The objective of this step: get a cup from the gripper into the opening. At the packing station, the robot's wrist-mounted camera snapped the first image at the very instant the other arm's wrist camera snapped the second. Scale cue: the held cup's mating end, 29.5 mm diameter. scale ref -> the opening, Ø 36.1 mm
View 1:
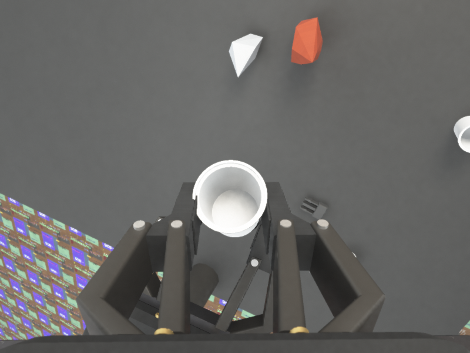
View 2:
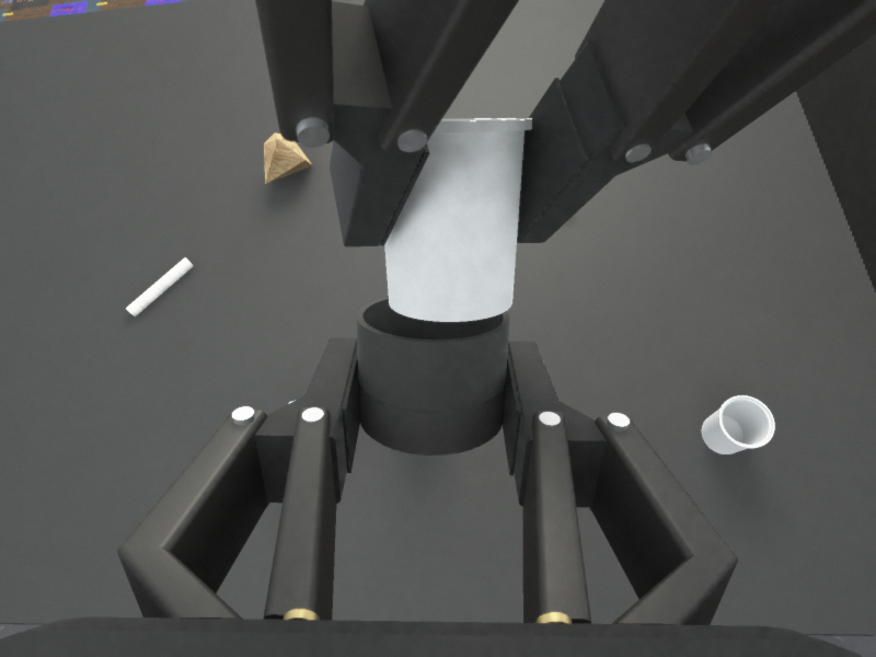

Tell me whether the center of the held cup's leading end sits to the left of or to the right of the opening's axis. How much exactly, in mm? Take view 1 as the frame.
0.4 mm right
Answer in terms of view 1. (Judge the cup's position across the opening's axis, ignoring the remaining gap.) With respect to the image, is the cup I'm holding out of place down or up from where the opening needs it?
down
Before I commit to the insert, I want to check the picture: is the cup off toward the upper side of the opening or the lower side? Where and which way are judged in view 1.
It's off toward the lower side in the picture.
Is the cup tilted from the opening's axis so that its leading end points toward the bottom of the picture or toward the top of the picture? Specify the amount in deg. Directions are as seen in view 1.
0°
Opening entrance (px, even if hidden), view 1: (234, 198)
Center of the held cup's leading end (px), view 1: (235, 212)
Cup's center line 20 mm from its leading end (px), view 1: (232, 204)
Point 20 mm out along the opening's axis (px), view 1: (233, 190)
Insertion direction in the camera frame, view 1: [0.03, 0.30, 0.95]
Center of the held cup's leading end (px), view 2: (450, 300)
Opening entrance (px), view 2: (433, 314)
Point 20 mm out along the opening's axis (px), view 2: (434, 237)
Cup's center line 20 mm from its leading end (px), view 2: (450, 217)
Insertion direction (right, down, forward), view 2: [-0.02, 0.94, 0.34]
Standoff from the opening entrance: 6.5 mm
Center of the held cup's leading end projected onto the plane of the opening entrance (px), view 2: (449, 326)
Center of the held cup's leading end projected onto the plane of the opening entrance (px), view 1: (235, 214)
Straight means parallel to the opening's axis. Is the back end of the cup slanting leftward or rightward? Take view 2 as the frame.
It slants leftward.
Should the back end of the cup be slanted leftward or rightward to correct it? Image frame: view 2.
It should be slanted rightward.
